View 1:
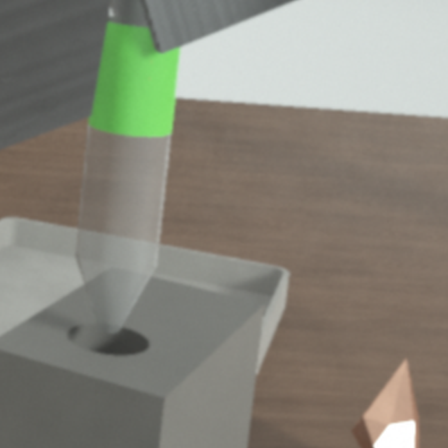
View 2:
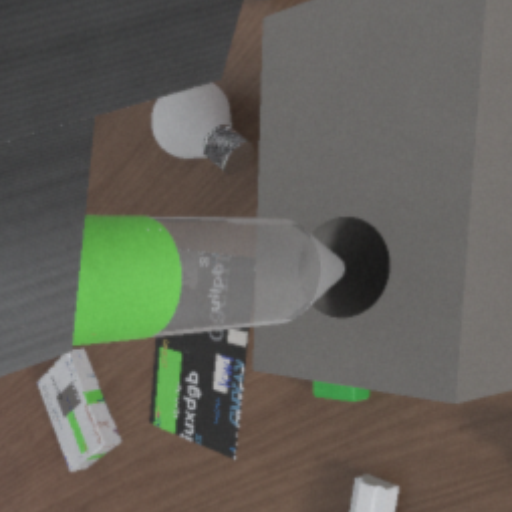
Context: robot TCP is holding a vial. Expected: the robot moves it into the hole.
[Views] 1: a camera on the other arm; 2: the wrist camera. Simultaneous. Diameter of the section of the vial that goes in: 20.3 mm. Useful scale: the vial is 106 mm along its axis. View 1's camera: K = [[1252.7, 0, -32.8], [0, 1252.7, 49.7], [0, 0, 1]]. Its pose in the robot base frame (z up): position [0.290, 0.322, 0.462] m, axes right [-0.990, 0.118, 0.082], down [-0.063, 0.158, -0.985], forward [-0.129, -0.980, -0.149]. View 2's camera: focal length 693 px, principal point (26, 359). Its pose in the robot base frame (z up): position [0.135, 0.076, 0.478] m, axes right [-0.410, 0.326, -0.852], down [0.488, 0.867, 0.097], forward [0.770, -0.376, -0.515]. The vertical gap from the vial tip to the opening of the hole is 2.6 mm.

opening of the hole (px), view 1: (108, 339)
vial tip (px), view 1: (108, 329)
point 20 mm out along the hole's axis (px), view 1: (115, 263)
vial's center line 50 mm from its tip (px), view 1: (128, 136)
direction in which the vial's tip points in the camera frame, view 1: [-0.08, 0.99, 0.15]
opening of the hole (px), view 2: (341, 267)
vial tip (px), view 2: (333, 268)
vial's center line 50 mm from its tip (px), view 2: (148, 277)
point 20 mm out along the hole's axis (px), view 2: (277, 270)
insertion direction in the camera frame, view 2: [0.85, -0.10, 0.51]
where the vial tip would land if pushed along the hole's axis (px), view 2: (340, 268)
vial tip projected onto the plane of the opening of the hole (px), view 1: (107, 339)

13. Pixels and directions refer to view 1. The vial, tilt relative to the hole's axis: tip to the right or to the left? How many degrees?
0.0 degrees

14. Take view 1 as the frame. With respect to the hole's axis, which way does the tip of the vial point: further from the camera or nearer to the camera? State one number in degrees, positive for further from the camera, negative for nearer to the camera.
0.0

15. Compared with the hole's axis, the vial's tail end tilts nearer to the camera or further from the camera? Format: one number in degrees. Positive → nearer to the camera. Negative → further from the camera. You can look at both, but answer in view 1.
0.0
